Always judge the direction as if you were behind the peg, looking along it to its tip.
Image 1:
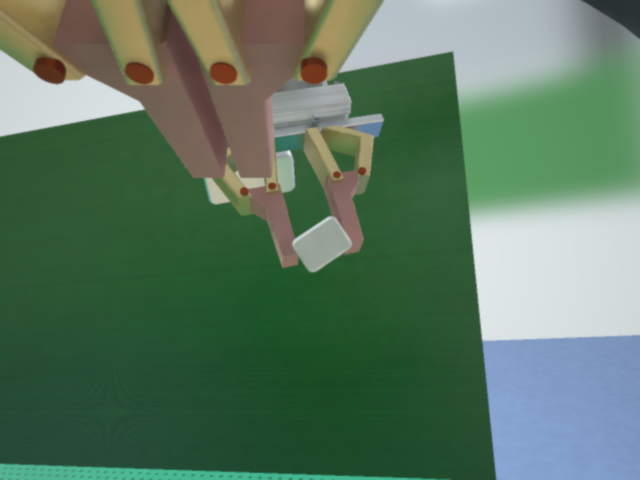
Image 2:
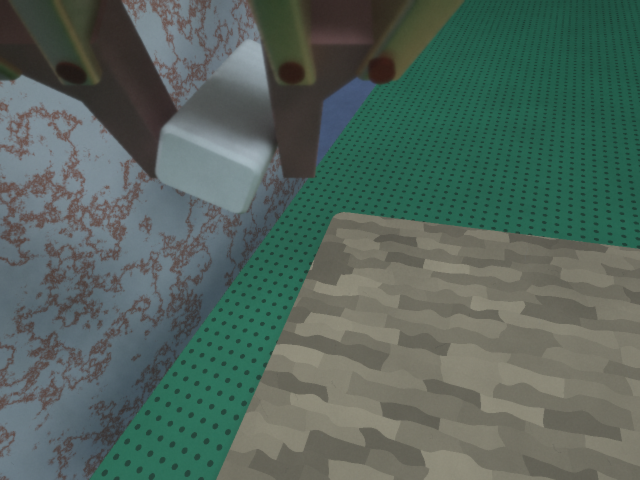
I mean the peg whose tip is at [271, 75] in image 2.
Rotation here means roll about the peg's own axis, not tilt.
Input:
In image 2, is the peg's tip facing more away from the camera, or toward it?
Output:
Away

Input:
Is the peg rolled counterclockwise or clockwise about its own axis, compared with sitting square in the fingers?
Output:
Clockwise
